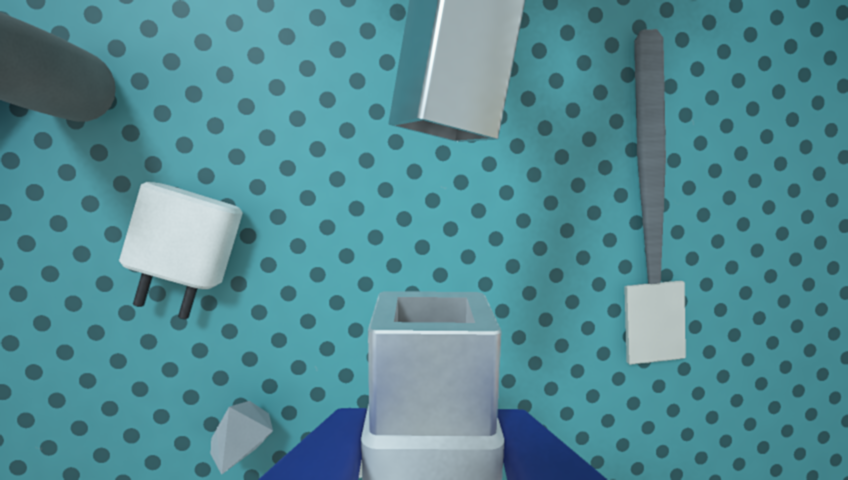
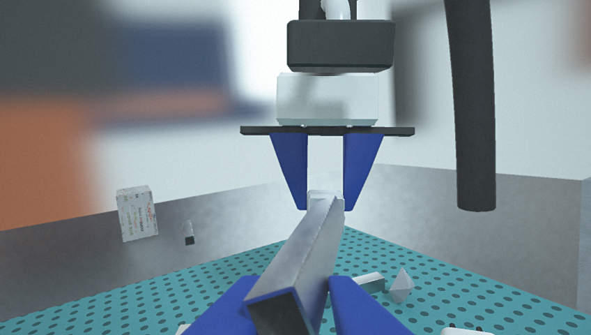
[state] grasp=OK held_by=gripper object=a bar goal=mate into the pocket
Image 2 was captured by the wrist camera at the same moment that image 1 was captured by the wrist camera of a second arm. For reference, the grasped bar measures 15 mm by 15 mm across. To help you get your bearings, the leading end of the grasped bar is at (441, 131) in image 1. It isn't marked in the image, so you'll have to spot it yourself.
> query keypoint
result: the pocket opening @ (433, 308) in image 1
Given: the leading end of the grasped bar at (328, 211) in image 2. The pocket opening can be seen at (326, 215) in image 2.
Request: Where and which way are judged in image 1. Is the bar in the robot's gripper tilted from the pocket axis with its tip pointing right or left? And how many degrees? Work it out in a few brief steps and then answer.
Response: Tip at (441, 131)
10 mm back along its center line: (451, 72)
If it were straight, that would be at (442, 70)
The difference has a component of 9.7 px right
At about 5.88 px/mm, that's 9.7 / 5.88 = 1.6 mm
Its tail end leans asin(1.6 / 10) = 9° that way, so its tip points left
Answer: 9 degrees left

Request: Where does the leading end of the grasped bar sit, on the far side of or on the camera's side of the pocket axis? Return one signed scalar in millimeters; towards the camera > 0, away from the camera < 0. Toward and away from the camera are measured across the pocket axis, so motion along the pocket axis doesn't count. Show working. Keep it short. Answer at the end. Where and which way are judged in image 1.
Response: Tip at (441, 131), pocket at (433, 308)
Gap along the axis ≈ 35.6 mm
Pushed straight in, it lands at (437, 325)
Its miss has a component of 16.9 px towards the camera
Scale that way ≈ 1.78 px/mm
Offset = 16.9 / 1.78 = 9.5 mm
Answer: +9.5

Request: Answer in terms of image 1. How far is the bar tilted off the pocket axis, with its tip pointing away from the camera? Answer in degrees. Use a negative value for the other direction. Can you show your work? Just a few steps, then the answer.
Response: If it were straight, the bar would be seen about 93° from end-on
It's seen about 98° from end-on
Its tail end leans 98 - 93 = 5° away from the camera, so its tip points towards the camera
Answer: -5

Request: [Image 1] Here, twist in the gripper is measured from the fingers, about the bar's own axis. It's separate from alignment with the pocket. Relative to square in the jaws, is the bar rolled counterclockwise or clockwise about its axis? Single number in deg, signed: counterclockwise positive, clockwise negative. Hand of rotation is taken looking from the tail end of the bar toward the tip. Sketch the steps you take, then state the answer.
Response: Across its tip, its midline runs from (401, 121) to (477, 140)
Square in the fingers, that would run from (398, 123) to (483, 139)
So it's rolled about 24° counterclockwise
Answer: +24

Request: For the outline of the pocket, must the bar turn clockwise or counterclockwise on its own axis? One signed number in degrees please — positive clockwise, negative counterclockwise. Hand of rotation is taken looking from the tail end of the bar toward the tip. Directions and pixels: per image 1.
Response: +24

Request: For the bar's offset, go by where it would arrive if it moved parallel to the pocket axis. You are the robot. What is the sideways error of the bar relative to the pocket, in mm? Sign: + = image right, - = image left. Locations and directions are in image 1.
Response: +0.9 mm

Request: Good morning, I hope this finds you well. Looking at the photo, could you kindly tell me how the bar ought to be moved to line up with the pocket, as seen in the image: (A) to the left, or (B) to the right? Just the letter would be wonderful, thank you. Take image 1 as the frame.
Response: A
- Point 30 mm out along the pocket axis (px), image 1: (435, 163)
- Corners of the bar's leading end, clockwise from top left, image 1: (386, 124), (419, 117), (500, 139), (457, 142)
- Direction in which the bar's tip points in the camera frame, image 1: [-0.18, 0.98, 0.10]
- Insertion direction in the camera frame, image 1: [-0.01, 0.98, 0.18]
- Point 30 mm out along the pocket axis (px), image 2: (328, 225)
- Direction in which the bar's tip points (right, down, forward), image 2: [0.22, -0.11, 0.97]
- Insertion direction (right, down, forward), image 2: [0.05, -0.04, 1.00]
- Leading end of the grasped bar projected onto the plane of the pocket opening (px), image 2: (325, 202)

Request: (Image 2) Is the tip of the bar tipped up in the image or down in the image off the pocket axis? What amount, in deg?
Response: 4 degrees up

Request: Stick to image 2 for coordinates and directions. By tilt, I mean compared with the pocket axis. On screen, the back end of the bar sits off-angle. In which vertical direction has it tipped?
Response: Down
